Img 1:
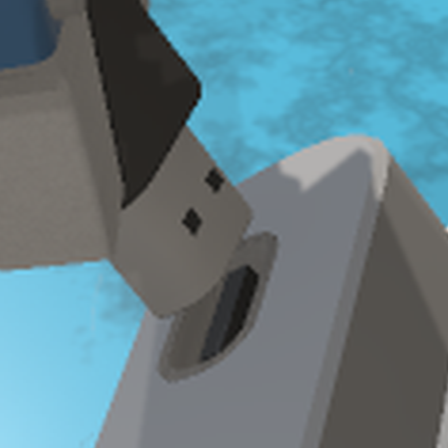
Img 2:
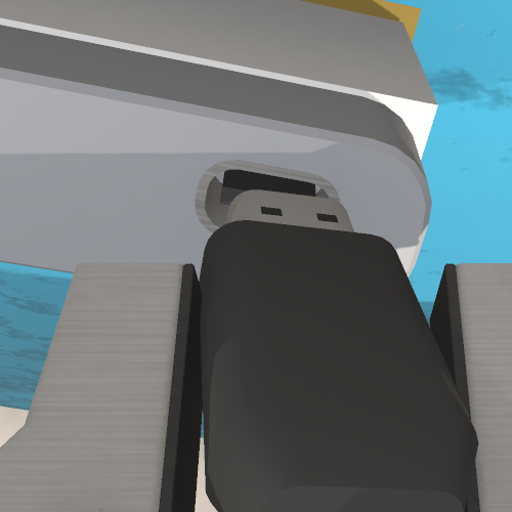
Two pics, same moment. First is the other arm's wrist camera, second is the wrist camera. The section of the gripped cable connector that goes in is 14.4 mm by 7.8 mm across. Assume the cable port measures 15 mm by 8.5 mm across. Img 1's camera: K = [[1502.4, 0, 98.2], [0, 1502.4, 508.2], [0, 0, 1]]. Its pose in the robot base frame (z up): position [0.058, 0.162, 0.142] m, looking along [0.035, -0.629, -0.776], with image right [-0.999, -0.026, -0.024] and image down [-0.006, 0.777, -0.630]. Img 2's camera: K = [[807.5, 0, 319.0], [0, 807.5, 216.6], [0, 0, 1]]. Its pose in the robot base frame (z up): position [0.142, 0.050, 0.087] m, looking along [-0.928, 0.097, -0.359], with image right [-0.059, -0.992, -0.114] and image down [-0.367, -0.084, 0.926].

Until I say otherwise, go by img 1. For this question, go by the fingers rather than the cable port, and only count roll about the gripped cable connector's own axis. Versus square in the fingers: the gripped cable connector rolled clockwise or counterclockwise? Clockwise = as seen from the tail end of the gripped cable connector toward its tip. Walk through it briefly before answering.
Across its tip, its midline runs from x=172, y=281 to x=240, y=246
Square in the fingers, that would run from x=170, y=286 to x=241, y=241
So it's rolled about 12° clockwise
Answer: clockwise

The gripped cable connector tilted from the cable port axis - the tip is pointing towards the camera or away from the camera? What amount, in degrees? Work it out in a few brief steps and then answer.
Tip at x=205, y=264
10 mm back along its center line: x=135, y=176
If it were straight, that would be at x=134, y=182
The difference has a component of 4.6 px away from the camera
At about 4.19 px/mm, that's 4.6 / 4.19 = 1.1 mm
Its tail end leans asin(1.1 / 10) = 6° that way, so its tip points towards the camera
Answer: towards, 6°

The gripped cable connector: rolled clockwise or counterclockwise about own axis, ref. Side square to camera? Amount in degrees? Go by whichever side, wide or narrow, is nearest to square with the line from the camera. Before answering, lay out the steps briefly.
Across its tip, its midline runs from x=172, y=281 to x=240, y=246
Square to the camera, that would run from x=170, y=292 to x=240, y=235
So it's rolled about 35° clockwise
Answer: clockwise, 35°

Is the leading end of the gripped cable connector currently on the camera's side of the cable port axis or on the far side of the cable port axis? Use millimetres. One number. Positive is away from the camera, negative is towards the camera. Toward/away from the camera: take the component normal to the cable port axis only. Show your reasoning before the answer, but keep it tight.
Img 1: tip at x=205, y=264, cable port at x=218, y=305
Img 2: tip at x=287, y=222, cable port at x=267, y=206
Let g be the gap along the axis, d the offset away from img 1's camera, and s the offset to the right in img 1
s ≈ 1.5 mm
In img 1 it looks 3.4 mm out along the axis: 0.9 g + 0.44 d = 3.4
In img 2 it looks 2.4 mm across the axis (right is positive): 0.88 d + 0.48 s = 2.4
Solving: g = 2.8 mm, d = 1.9 mm
Answer: 1.9

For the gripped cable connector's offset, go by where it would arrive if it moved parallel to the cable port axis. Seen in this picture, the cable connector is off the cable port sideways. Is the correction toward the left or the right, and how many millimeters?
Toward the left, 1.5 mm

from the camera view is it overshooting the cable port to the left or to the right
to the right
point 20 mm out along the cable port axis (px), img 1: x=71, y=138
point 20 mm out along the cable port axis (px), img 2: x=263, y=304
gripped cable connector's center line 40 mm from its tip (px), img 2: x=347, y=482
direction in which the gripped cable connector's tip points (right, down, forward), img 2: [-0.15, -0.49, 0.86]
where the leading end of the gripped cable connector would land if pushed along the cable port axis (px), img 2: x=287, y=210
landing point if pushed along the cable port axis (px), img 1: x=225, y=286
